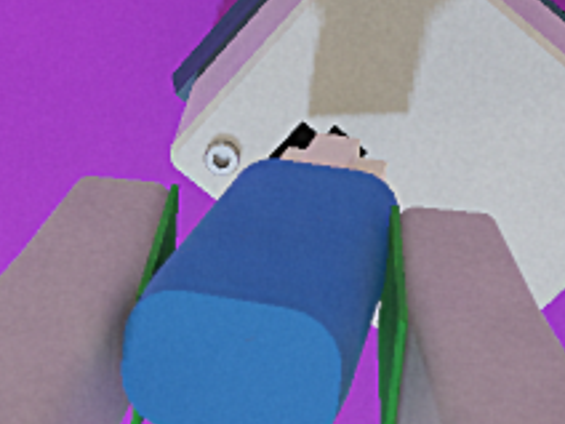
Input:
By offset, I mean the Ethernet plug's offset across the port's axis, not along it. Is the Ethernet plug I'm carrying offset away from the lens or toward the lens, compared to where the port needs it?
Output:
It's offset toward the lens.
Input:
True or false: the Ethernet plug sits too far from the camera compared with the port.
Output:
False
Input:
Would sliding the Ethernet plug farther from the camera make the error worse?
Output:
No
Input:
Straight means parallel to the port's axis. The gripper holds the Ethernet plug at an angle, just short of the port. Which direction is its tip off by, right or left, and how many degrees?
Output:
Right, 8.0 degrees
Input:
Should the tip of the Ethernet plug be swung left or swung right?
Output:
It should be swung left.
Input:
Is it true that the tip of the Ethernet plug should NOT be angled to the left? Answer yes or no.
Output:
no
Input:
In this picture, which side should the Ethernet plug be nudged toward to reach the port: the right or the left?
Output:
It should be nudged toward the left.
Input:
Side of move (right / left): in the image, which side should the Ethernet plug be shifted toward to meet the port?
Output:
Left
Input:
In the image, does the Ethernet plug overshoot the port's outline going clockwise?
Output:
No.
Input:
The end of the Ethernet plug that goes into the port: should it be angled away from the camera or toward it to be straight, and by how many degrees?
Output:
Toward the camera, 7.6°
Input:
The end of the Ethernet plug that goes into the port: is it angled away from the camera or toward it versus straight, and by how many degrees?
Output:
Away from the camera, 7.6°
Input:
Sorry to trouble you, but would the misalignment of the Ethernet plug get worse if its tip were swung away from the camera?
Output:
Yes
